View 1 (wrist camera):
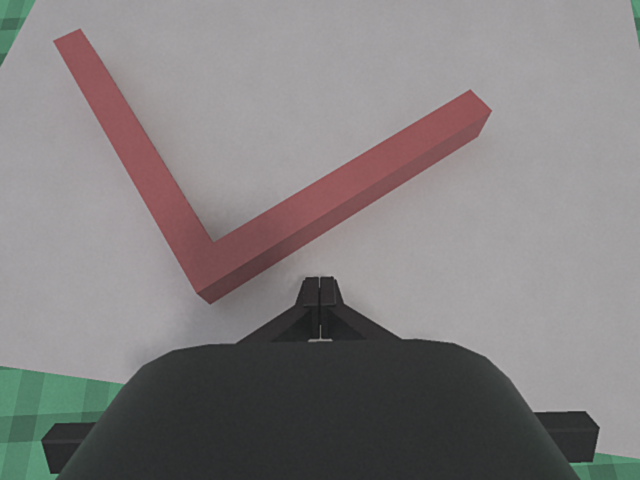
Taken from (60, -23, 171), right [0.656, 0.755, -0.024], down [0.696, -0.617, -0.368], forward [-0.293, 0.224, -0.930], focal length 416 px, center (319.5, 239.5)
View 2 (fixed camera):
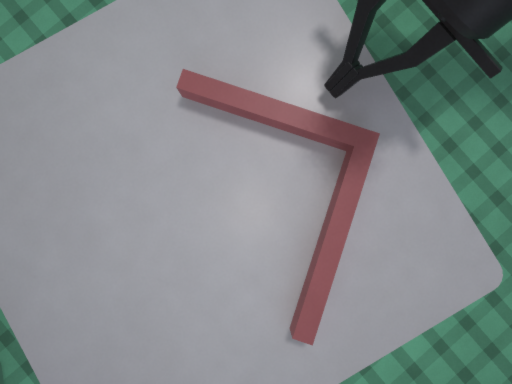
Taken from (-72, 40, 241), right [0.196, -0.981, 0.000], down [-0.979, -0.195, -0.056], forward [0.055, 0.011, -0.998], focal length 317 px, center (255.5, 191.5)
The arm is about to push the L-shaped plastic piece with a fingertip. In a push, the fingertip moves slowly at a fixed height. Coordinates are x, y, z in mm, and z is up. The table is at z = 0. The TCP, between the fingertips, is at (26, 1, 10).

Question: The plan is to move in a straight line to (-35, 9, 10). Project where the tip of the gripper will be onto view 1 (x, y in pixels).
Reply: (243, 180)

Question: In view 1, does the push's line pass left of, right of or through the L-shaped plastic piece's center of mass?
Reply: Through it

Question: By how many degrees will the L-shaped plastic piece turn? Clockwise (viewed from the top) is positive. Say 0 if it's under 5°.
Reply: 0

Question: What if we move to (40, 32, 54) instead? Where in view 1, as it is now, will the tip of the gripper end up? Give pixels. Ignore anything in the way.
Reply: (420, 225)

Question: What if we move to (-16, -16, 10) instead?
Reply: (223, 244)

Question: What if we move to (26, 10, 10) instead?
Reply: (336, 278)

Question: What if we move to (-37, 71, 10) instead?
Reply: (344, 102)
